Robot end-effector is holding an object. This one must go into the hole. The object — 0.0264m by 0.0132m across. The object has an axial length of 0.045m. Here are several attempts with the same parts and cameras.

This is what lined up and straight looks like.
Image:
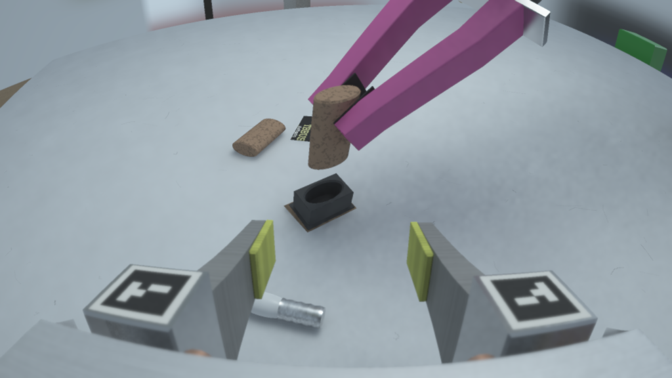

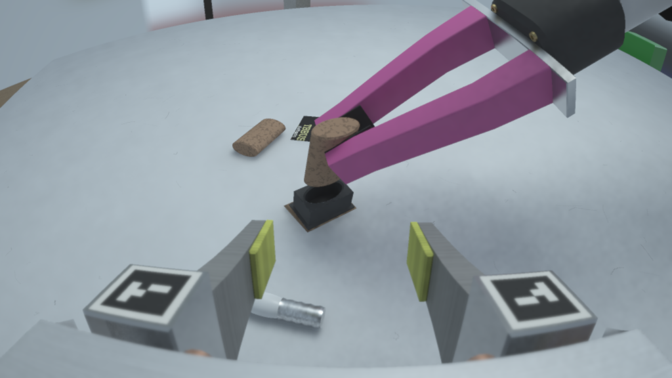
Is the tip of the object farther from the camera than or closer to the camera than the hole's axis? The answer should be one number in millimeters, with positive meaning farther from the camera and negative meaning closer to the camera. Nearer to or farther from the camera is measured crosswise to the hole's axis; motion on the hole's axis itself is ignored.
1.6

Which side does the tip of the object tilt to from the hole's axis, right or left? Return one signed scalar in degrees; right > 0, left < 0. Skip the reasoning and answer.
-3
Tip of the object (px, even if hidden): [324, 176]
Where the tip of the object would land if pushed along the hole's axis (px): [322, 189]
